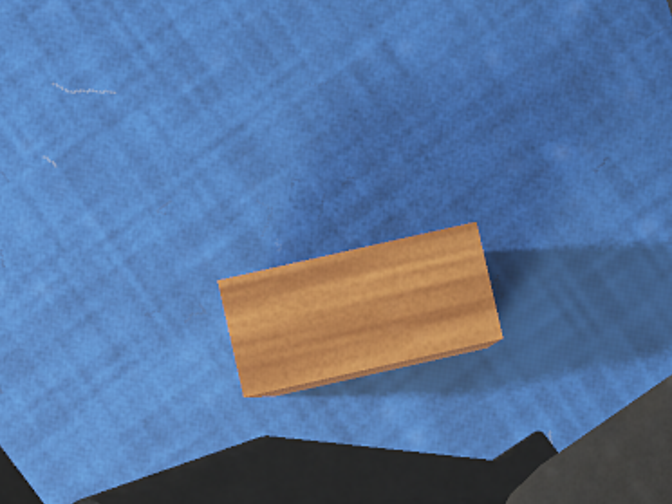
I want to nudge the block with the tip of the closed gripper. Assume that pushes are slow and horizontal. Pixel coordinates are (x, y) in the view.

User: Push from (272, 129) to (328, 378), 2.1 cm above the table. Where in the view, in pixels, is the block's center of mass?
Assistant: (365, 317)

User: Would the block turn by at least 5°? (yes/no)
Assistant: yes
